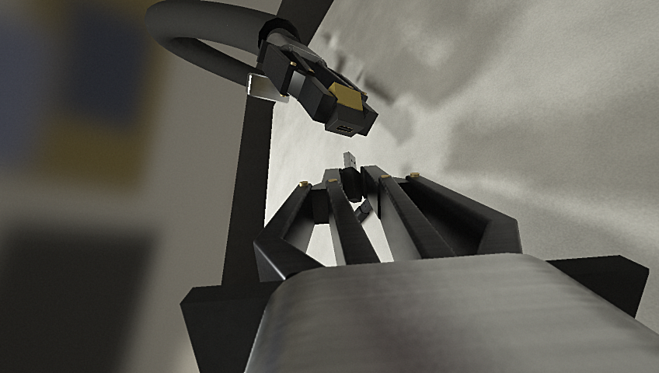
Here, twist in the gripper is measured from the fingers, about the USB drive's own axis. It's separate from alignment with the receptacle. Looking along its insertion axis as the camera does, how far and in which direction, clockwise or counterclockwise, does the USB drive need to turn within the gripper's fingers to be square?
It needs to turn 26° clockwise in the fingers.
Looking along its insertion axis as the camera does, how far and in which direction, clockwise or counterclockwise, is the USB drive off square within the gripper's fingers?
It's 26° counterclockwise off square in the fingers.
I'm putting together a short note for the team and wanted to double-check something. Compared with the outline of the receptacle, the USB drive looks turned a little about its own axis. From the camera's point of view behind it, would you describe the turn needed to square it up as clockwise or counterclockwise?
Counterclockwise
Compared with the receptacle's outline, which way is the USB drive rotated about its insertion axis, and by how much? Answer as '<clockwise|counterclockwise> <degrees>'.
clockwise 30
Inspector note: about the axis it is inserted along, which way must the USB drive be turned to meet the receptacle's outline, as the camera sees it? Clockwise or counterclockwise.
counterclockwise
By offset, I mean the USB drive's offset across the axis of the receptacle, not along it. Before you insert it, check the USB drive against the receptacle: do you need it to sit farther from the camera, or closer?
Closer
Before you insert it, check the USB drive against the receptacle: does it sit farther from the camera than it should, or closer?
Farther
